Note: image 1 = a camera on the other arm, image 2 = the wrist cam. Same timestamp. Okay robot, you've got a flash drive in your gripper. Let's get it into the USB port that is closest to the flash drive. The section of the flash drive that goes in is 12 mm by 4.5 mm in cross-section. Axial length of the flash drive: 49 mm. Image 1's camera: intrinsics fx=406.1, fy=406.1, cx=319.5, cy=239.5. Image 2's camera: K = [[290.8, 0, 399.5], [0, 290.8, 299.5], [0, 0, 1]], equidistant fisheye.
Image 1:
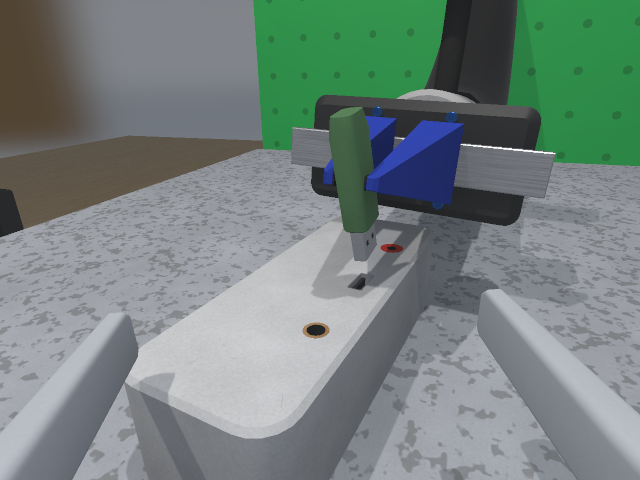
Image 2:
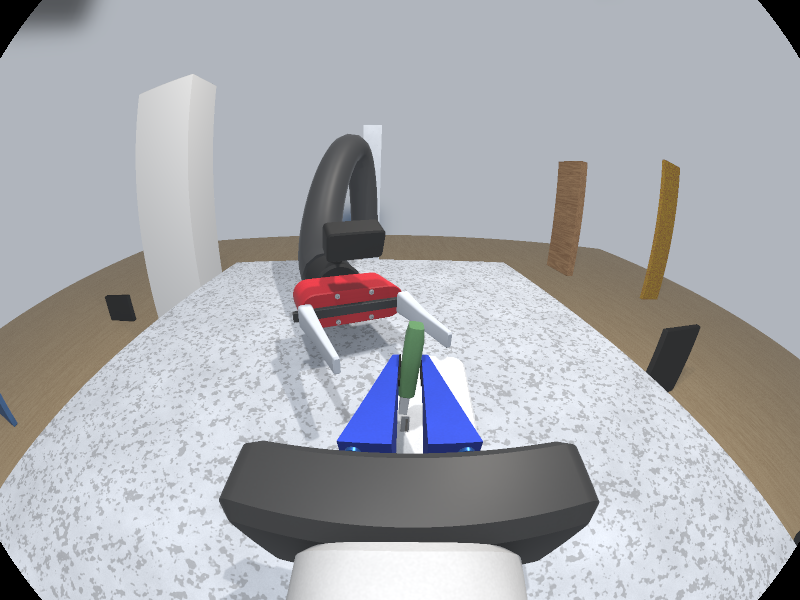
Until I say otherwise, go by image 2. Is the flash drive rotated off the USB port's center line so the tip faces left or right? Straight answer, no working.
left
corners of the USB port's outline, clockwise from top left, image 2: (401, 416), (409, 416), (408, 431), (400, 431)
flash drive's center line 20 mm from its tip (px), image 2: (407, 377)
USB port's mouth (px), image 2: (404, 423)
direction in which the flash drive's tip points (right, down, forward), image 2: [-0.13, 0.96, 0.23]
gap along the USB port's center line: 12.1 mm
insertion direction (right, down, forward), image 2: [-0.03, 0.92, 0.38]
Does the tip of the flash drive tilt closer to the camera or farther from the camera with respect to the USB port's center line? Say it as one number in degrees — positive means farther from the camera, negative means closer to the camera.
-9.1
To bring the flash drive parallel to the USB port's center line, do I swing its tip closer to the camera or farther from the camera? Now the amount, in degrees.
9.1 degrees farther
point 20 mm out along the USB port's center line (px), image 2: (406, 398)
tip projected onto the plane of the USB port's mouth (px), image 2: (401, 423)
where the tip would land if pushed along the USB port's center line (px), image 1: (365, 282)
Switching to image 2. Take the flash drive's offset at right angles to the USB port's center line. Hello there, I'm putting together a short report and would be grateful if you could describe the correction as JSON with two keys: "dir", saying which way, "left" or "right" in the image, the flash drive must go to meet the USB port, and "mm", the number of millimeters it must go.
{"dir": "right", "mm": 1.7}
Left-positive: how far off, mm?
1.7 mm
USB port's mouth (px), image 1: (361, 281)
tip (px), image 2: (402, 408)
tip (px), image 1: (365, 252)
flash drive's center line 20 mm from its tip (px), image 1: (358, 201)
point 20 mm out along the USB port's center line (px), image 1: (362, 231)
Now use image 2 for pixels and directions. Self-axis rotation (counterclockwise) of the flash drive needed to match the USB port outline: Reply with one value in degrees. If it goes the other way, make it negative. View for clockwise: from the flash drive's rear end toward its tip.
-2.1
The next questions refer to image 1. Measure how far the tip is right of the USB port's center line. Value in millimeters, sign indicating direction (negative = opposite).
1.5
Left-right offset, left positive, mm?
-1.5 mm
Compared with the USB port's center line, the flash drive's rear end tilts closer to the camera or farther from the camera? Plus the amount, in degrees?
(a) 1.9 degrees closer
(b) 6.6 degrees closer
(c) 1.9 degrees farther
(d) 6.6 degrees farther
b
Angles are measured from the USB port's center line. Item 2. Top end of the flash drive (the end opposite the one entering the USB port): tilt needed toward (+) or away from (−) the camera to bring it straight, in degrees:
-6.6°
